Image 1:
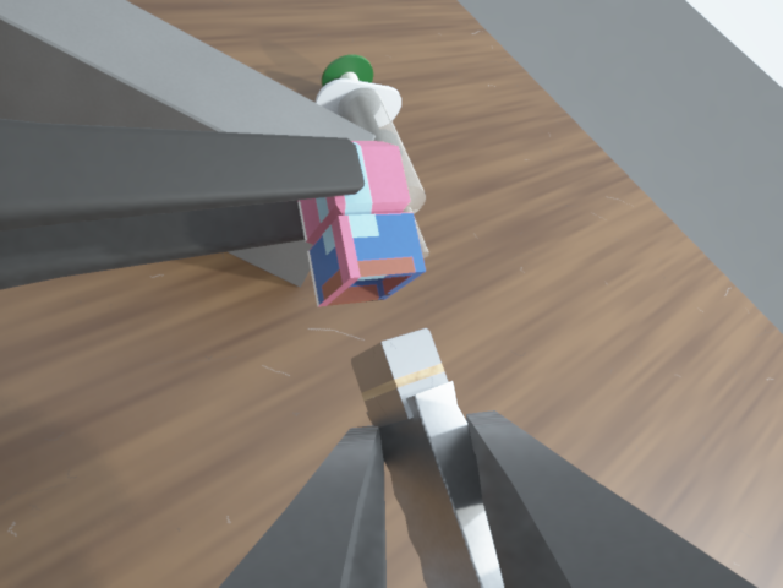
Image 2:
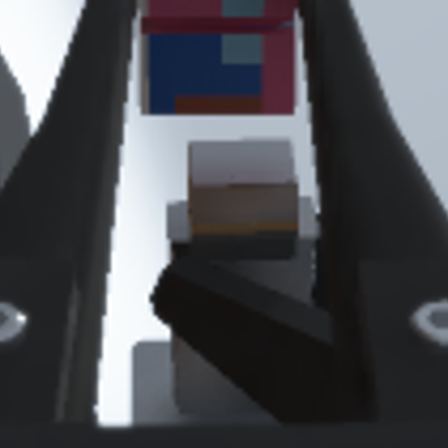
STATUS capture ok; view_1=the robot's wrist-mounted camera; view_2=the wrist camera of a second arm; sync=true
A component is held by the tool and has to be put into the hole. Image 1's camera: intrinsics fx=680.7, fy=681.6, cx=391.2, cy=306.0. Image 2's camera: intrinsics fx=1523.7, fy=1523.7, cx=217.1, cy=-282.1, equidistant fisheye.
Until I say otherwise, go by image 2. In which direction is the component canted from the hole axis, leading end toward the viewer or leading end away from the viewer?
Toward
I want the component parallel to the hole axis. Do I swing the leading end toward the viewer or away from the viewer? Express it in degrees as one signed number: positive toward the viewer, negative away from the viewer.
-9
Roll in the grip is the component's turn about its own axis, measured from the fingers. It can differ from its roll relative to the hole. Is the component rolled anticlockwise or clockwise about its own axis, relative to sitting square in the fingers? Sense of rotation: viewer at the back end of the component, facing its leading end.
Clockwise
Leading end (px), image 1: (387, 343)
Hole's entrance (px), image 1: (369, 289)
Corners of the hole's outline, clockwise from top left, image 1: (329, 303), (356, 280), (412, 275), (380, 298)
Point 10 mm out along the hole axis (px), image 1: (381, 347)
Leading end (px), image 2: (241, 161)
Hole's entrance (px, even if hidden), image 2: (217, 87)
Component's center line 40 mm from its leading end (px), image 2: (240, 386)
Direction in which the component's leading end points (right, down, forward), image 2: [-0.01, -0.92, -0.39]
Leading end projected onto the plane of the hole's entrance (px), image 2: (242, 87)
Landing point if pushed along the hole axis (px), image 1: (375, 285)
